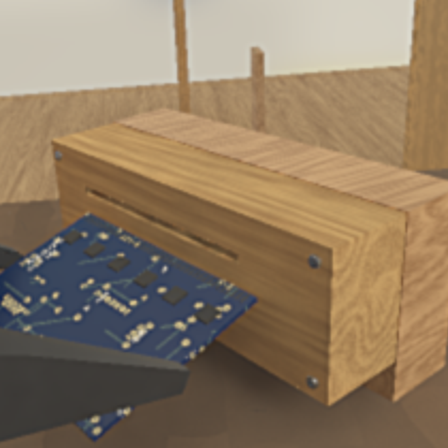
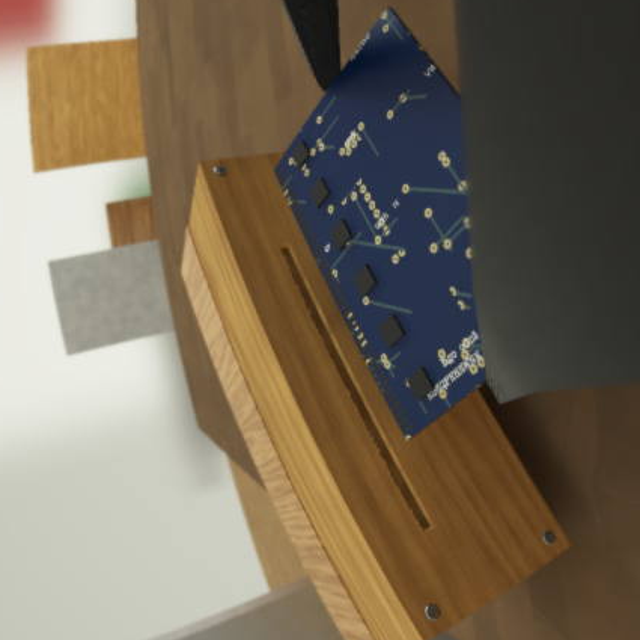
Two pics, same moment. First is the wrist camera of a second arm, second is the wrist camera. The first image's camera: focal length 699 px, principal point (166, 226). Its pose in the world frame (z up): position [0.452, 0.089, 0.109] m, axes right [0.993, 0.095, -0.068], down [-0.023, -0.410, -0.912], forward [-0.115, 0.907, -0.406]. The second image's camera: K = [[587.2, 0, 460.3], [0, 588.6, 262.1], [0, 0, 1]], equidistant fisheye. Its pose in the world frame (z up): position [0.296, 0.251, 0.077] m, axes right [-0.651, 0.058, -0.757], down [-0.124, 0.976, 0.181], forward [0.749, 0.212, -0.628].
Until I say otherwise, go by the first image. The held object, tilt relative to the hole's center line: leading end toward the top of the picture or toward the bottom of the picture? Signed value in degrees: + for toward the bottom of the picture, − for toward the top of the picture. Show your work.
Leading end at (162, 250)
30 mm back along its center line: (88, 305)
If it were straight, that would be at (82, 282)
The difference has a component of 24.5 px toward the bottom of the picture
At about 3.36 px/mm, that's 24.5 / 3.36 = 7.3 mm
Its rear end leans asin(7.3 / 30) = 14° that way, so its leading end points toward the top of the picture
So: -14
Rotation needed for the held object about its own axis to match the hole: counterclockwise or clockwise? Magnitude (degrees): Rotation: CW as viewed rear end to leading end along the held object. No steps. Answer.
counterclockwise, 1°
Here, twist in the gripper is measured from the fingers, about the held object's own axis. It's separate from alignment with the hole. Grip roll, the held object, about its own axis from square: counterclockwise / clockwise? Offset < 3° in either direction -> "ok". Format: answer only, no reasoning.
ok
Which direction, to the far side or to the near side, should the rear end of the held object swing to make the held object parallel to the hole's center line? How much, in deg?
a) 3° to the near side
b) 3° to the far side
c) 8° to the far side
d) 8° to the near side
d
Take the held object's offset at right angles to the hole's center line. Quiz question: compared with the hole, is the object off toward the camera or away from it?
Toward it
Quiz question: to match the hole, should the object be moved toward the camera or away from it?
Away from it
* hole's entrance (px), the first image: (151, 219)
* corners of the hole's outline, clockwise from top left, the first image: (87, 188), (233, 254), (233, 260), (88, 193)
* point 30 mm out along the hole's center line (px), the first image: (77, 247)
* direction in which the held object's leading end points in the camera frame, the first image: [0.73, -0.54, 0.41]
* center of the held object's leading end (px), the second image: (331, 291)
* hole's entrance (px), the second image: (347, 377)
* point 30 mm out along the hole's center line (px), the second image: (387, 316)
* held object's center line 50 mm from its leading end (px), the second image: (453, 149)
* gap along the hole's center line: 10.6 mm
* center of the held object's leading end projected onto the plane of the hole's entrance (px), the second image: (321, 312)
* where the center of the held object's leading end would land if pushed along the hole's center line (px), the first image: (187, 240)
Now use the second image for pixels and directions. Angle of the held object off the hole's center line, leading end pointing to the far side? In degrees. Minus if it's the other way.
-13
